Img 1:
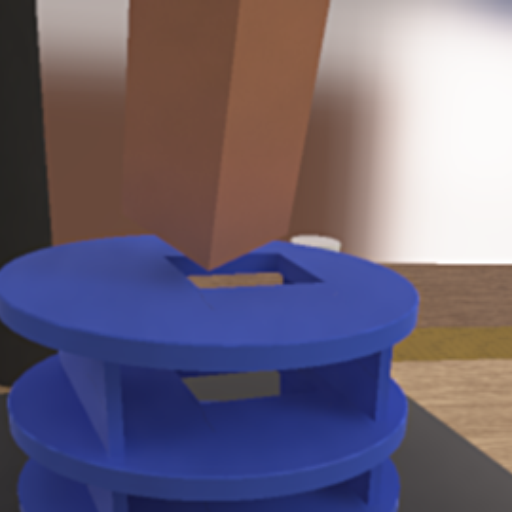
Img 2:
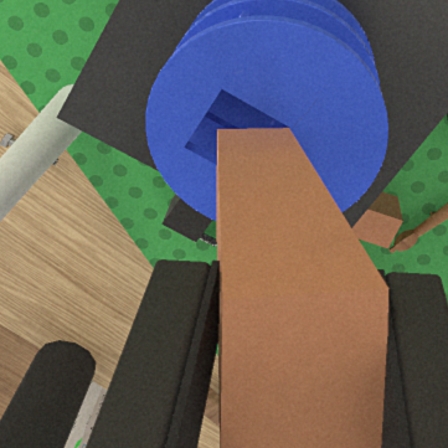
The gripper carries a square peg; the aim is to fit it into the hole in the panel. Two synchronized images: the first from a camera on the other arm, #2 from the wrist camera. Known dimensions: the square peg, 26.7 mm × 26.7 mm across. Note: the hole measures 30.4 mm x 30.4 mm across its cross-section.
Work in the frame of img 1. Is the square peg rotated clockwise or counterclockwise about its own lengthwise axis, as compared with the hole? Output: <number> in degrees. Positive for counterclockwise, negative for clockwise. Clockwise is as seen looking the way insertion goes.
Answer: 30
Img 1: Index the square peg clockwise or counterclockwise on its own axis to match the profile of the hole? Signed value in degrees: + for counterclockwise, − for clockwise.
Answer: -30
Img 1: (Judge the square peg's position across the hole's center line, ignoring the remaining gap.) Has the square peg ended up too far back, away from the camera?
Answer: No
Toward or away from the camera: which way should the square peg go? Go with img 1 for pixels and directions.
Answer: Away from the camera
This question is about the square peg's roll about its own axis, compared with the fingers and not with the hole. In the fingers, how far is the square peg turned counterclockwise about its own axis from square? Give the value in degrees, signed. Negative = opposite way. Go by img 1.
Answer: 2
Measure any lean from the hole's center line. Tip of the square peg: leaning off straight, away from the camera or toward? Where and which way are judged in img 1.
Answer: Away
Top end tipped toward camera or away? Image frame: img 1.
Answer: toward
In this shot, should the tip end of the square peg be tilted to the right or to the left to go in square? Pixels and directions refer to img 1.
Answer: It should be tilted to the right.
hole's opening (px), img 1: [242, 269]
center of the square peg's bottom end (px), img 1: [206, 224]
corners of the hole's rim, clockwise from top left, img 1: [163, 256], [278, 252], [325, 282], [199, 288]
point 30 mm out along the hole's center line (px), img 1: [243, 137]
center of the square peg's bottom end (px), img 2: [253, 164]
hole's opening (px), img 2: [236, 137]
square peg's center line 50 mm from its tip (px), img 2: [266, 215]
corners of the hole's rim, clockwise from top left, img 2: [221, 88], [290, 127], [250, 183], [183, 147]
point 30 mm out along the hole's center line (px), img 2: [223, 185]
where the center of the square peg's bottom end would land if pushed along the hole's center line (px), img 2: [256, 148]
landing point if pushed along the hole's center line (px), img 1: [207, 270]
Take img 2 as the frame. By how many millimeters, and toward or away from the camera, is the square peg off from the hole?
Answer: 3 mm away from the camera.
